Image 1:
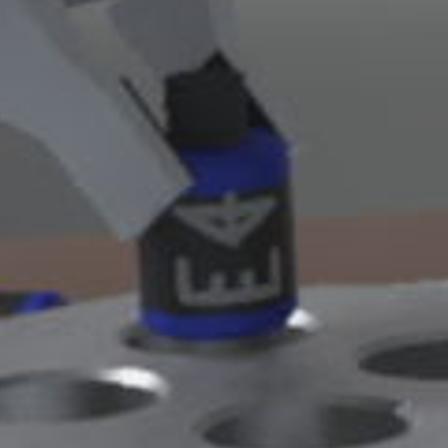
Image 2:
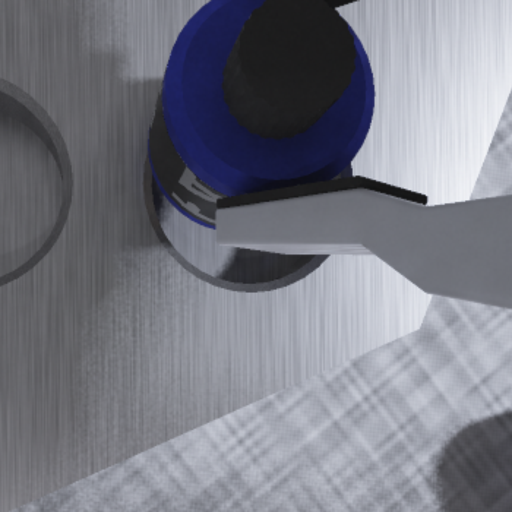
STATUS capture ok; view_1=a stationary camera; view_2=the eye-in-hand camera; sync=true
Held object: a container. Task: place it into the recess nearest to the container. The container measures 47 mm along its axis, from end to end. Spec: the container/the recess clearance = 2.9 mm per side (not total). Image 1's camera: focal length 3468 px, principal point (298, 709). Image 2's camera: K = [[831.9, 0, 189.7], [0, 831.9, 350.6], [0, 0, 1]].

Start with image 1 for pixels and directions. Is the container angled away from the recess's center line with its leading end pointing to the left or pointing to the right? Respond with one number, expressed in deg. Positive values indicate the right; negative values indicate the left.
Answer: 0
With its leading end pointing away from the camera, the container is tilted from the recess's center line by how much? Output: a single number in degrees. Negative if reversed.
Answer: 1
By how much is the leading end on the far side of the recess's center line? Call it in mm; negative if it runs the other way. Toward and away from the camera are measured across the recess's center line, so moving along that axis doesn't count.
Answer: -7
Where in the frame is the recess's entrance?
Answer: (218, 330)
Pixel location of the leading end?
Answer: (219, 323)
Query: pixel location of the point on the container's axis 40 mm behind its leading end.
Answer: (206, 111)
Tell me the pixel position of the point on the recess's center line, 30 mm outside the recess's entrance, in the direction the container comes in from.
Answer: (209, 173)
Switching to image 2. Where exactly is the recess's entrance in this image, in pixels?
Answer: (250, 185)
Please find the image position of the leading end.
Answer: (230, 150)
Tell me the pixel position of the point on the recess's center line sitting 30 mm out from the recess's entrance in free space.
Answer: (292, 144)
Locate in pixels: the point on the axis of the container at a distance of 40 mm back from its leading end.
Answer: (284, 71)
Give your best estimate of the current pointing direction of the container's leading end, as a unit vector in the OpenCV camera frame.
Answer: [-0.13, 0.02, 0.99]
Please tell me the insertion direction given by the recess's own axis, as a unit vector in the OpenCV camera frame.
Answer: [-0.13, 0.00, 0.99]
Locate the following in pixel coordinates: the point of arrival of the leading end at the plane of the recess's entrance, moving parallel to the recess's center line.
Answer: (227, 154)
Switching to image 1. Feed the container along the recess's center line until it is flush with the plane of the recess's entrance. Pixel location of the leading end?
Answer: (220, 339)
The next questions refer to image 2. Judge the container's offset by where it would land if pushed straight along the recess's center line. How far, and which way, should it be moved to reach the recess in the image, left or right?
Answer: 4 mm right
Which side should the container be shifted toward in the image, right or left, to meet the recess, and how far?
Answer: Right, 4 mm
